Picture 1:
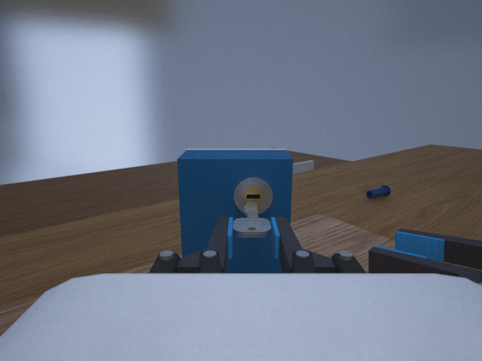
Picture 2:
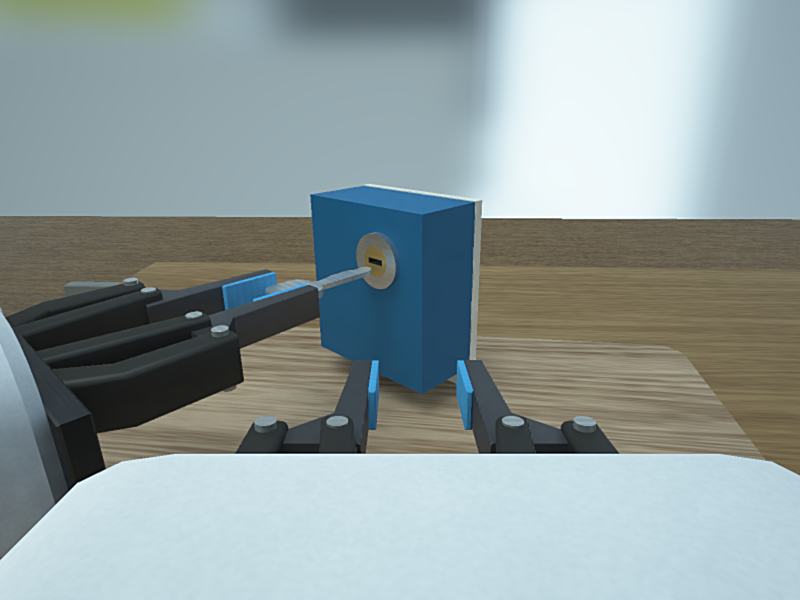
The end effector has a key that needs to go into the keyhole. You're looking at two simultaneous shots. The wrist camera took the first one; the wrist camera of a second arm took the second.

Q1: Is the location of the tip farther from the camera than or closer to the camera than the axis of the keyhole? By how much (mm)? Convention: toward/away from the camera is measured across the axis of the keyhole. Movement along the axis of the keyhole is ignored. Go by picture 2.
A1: 3.1 mm farther

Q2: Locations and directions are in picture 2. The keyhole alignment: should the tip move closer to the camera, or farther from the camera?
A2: Closer

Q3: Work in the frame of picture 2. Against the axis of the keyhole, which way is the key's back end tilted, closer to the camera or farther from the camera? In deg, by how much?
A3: 0°

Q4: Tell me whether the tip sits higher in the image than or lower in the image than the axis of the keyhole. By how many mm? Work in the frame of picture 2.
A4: 2.4 mm lower

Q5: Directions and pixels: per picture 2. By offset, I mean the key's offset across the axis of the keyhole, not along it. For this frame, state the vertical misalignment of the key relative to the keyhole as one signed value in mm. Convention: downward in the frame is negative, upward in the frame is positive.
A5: -2.4 mm

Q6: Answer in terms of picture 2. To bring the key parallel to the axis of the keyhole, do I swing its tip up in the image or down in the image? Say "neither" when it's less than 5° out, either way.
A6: neither

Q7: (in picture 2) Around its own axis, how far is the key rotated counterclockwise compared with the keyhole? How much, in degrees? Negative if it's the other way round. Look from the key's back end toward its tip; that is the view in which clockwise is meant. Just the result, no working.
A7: 0
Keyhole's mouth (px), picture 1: [253, 196]
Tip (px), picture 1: [250, 202]
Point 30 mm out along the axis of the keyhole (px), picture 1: [255, 213]
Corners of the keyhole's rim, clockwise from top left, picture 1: [246, 194], [259, 194], [259, 198], [246, 198]
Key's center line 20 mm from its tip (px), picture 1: [250, 214]
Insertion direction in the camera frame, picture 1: [0.00, -0.25, 0.97]
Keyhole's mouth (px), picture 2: [375, 261]
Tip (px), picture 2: [369, 269]
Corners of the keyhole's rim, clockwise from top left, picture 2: [368, 256], [381, 260], [382, 266], [368, 262]
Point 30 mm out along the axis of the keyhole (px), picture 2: [317, 278]
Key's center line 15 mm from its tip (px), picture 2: [341, 277]
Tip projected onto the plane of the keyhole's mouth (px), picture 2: [372, 268]
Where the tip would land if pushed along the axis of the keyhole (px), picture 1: [250, 201]
